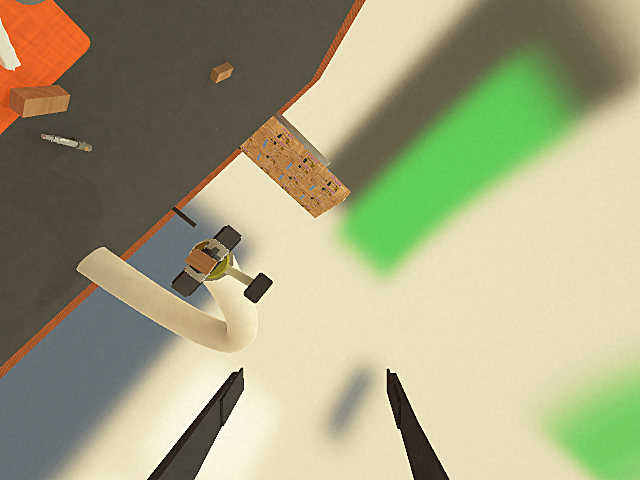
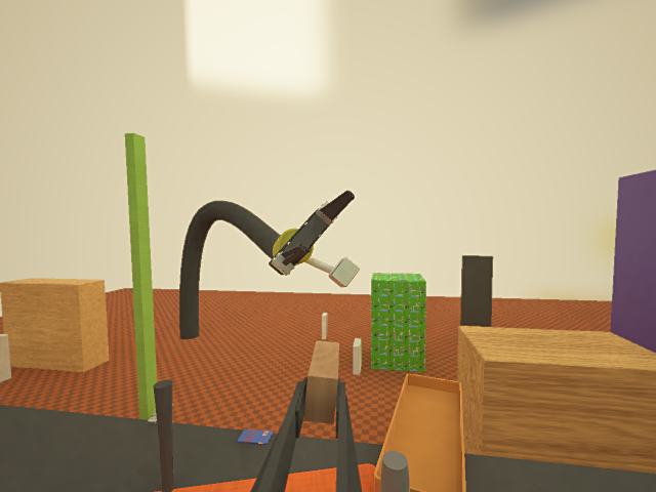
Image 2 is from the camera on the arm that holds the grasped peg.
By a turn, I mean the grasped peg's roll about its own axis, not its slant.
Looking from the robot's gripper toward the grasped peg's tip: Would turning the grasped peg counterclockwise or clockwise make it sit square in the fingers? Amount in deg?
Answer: counterclockwise, 6°
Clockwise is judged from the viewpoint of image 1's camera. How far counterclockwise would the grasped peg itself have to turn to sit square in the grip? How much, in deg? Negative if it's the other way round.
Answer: -6
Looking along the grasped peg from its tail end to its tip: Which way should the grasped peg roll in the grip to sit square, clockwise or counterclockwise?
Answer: counterclockwise
